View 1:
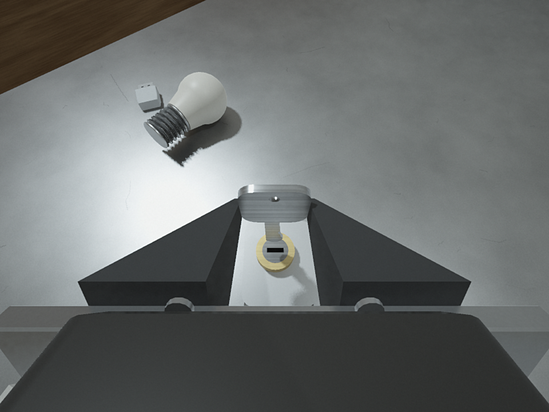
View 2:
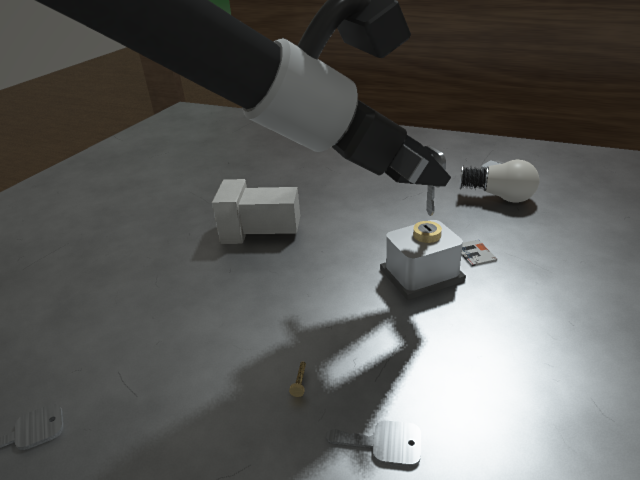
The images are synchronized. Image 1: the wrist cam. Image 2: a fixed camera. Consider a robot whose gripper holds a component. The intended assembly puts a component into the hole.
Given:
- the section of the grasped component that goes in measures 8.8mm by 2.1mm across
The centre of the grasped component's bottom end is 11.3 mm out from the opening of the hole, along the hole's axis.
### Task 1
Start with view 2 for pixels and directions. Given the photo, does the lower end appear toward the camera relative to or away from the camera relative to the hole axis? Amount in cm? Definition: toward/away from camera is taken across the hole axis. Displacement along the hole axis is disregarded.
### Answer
Away, 0.15 cm

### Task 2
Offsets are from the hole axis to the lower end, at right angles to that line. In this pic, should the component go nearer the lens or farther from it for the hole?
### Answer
Nearer
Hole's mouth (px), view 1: [275, 250]
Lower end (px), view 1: [274, 240]
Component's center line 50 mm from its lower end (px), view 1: [274, 195]
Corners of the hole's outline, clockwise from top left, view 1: [266, 247], [283, 247], [283, 252], [266, 252]
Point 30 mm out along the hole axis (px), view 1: [275, 231]
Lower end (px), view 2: [430, 214]
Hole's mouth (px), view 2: [427, 228]
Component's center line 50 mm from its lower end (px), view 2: [434, 155]
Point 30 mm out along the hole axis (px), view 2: [429, 194]
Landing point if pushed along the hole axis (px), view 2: [429, 227]
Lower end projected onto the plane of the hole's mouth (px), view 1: [274, 246]

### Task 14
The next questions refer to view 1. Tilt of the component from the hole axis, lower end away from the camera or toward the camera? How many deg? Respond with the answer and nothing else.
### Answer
0°
